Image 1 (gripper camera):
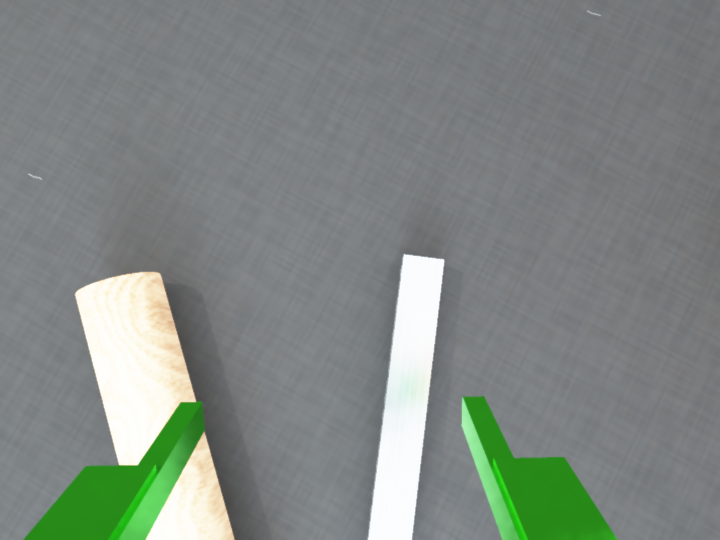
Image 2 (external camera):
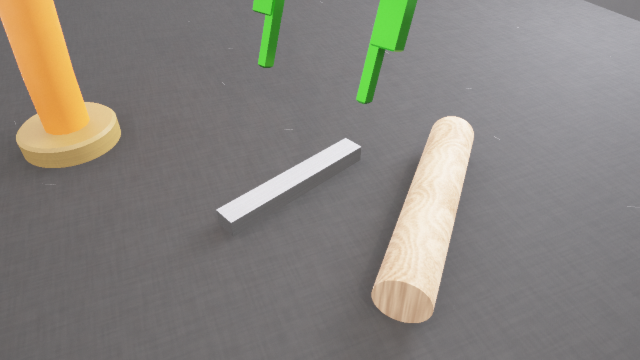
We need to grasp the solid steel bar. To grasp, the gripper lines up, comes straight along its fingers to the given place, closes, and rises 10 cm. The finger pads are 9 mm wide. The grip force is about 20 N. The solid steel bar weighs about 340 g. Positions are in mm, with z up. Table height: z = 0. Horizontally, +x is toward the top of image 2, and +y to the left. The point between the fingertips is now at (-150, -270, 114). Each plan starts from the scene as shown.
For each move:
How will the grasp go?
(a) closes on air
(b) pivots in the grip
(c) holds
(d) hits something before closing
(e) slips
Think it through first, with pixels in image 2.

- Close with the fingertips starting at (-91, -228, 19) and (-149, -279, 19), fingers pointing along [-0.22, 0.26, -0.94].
Open fingertips: (267, 150) and (324, 192)
Their height above the table: 19 mm
Way in: clear.
Between the pads: nothing. They close 3 mm short of it.
Answer: a

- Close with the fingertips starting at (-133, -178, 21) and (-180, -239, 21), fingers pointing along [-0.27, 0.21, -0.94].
Open fingertips: (202, 177) and (271, 216)
Their height above the table: 21 mm
Way in: clear.
Between the pads: nothing. They close 5 mm short of it.
Answer: a

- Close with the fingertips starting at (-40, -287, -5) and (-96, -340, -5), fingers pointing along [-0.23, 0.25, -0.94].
Open fingertips: (332, 139) and (390, 174)
Their height above the table: -5 mm
Way in: a finger hits the table at (334, 133).
Answer: d
